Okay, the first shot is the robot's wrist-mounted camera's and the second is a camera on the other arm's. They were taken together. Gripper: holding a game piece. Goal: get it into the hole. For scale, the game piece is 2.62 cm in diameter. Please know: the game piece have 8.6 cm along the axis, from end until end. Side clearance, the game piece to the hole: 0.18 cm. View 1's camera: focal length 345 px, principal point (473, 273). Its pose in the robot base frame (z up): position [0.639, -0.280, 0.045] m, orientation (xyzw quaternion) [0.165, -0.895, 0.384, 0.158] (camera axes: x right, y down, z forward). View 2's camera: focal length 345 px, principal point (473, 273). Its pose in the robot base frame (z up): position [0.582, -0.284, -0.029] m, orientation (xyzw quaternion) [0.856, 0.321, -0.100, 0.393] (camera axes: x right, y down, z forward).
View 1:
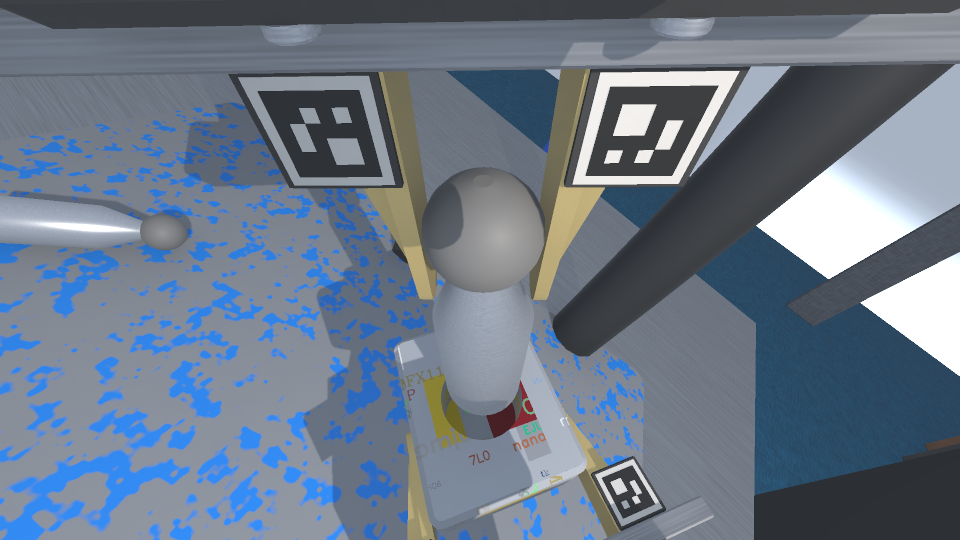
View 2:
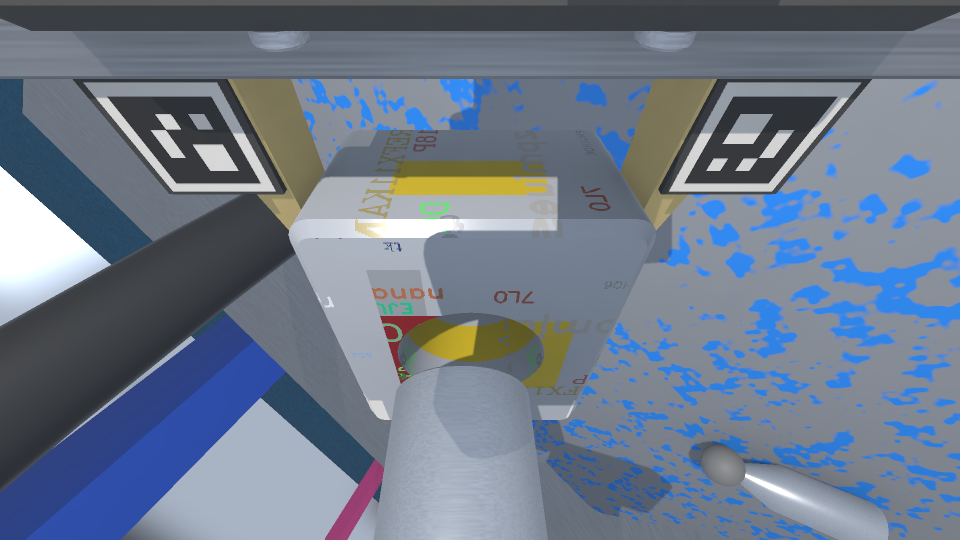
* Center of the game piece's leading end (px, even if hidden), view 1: (482, 378)
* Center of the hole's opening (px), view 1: (481, 396)
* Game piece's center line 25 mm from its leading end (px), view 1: (482, 347)
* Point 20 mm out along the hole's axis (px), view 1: (482, 375)
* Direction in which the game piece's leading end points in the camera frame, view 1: [0.02, 0.62, 0.79]
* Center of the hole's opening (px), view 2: (471, 358)
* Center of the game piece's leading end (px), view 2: (462, 397)
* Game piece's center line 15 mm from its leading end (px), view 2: (461, 482)
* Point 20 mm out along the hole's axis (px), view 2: (470, 465)
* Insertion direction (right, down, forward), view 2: [0.00, -0.70, 0.71]
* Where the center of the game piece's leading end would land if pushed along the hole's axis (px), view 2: (462, 368)
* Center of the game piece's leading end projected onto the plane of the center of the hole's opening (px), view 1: (482, 384)
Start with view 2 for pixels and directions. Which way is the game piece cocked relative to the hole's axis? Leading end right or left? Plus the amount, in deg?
1° left
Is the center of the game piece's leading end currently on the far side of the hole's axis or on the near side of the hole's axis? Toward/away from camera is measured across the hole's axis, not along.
Far side
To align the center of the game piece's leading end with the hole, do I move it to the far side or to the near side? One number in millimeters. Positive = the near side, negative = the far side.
+4
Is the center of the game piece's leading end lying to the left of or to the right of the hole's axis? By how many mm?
2 mm left
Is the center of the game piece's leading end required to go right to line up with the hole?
Yes
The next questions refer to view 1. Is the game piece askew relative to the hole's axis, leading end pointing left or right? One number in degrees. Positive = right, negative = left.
+1
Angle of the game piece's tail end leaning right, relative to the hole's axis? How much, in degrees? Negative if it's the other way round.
-1
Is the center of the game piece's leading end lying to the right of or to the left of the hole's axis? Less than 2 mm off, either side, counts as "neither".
neither
